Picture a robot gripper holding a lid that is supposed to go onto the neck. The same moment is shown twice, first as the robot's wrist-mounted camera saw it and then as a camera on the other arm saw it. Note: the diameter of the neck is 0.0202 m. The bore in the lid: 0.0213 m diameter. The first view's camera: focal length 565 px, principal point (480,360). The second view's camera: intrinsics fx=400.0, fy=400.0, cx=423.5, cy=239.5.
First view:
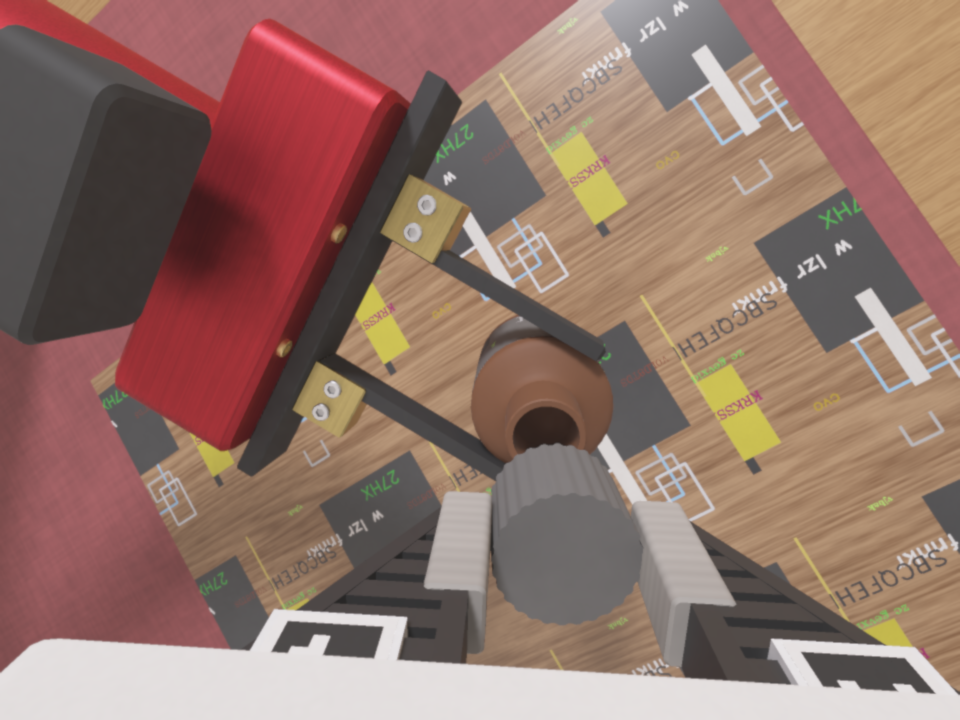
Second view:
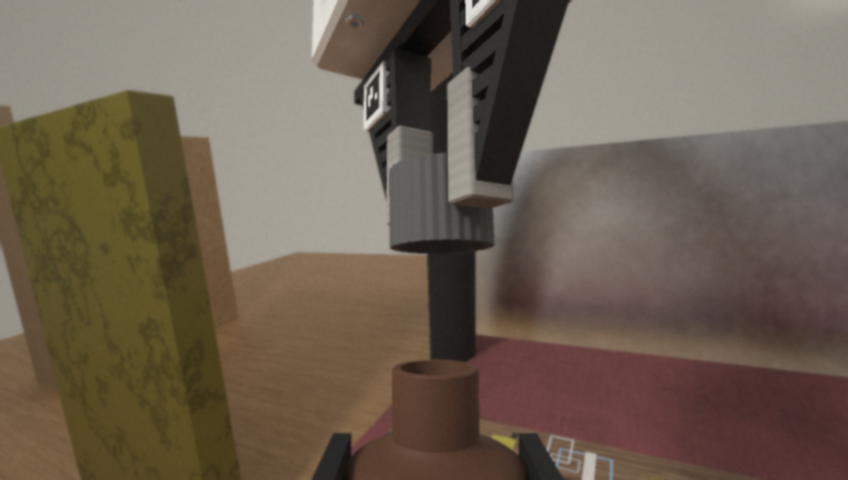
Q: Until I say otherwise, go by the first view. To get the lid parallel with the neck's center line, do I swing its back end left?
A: yes
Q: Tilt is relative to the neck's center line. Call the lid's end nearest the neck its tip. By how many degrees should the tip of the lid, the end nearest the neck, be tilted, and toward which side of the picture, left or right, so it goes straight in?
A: 3° to the right
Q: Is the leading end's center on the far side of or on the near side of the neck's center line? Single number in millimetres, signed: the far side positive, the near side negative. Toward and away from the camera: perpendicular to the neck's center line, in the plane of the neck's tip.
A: 1.8
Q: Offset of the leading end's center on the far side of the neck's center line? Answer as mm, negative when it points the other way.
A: 1.8
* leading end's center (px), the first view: (553,502)
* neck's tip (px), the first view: (546,437)
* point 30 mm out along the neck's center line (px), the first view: (555,498)
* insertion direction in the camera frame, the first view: [0.05, -0.26, 0.96]
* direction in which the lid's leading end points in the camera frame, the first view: [0.00, -0.27, 0.96]
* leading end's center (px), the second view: (441,247)
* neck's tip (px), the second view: (435,367)
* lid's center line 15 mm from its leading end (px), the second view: (440,188)
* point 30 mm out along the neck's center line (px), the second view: (434,240)
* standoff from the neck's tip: 28.3 mm
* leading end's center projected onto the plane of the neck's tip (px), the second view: (442,366)
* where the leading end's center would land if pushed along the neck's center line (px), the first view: (545,444)
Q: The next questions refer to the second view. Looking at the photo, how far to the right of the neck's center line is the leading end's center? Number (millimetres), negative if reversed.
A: 1.7
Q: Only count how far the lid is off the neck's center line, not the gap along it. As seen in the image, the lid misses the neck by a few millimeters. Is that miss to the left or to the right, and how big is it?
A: To the right, 1.7 mm
